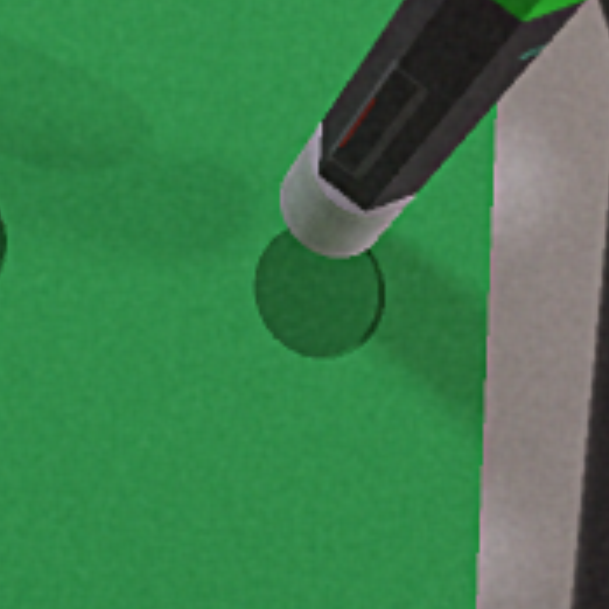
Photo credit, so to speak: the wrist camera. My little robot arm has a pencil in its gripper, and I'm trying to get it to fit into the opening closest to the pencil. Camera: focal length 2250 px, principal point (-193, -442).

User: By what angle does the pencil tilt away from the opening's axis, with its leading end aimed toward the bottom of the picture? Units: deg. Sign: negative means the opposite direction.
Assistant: 16

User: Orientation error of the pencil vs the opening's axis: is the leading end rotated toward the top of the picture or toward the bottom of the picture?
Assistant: down

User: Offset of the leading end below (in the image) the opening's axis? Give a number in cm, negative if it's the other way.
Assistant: -0.65

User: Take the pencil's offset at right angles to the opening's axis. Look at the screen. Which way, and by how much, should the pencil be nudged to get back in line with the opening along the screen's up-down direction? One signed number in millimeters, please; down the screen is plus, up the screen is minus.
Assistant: +6.5 mm

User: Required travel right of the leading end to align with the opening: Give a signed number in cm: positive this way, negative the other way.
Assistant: 0.04
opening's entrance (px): (319, 289)
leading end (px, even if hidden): (330, 207)
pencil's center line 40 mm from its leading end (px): (459, 39)
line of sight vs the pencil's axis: 19°
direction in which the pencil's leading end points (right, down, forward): [0.00, 0.51, 0.86]

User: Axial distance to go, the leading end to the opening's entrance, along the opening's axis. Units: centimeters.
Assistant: Hard to tell from nearly end-on: probably 0.10 to 2.20 cm. A look from the side would settle it.
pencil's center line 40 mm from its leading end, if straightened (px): (478, 218)
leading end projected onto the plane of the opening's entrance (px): (309, 205)
